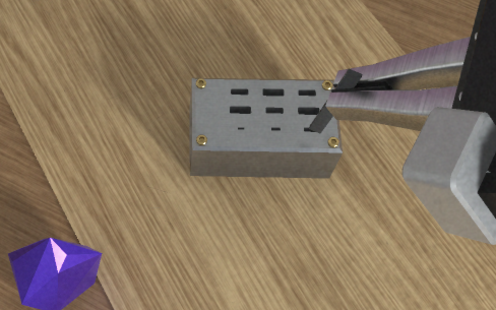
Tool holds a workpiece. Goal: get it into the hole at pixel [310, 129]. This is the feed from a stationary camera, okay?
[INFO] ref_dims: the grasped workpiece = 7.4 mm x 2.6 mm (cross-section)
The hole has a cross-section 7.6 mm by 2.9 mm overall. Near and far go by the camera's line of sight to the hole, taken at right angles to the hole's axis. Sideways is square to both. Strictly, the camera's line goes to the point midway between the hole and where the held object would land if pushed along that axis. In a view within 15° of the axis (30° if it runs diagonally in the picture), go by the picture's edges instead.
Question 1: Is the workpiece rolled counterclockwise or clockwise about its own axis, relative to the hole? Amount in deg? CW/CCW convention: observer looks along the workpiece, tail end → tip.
clockwise, 22°
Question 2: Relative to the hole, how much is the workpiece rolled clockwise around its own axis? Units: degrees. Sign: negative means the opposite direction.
22
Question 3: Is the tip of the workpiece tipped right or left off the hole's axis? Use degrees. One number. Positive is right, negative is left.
-6
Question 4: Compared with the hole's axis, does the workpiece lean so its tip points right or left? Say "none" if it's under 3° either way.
left
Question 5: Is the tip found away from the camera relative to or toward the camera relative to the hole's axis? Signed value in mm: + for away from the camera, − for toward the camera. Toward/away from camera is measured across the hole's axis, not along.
-6.0
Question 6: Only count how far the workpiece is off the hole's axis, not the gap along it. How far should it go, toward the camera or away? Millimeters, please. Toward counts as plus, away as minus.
-6.0 mm
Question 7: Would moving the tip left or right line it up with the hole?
left
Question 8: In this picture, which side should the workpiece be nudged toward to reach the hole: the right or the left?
It should be nudged toward the left.
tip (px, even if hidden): (314, 129)
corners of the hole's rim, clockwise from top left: (303, 127), (316, 127), (317, 131), (304, 131)
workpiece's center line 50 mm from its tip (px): (343, 89)
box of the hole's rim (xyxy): [303, 127, 317, 131]
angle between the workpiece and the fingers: 43°
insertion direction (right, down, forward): [0.02, 0.49, 0.87]
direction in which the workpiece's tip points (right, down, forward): [-0.09, 0.47, 0.88]
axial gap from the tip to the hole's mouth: 13.2 mm
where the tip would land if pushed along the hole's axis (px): (310, 139)
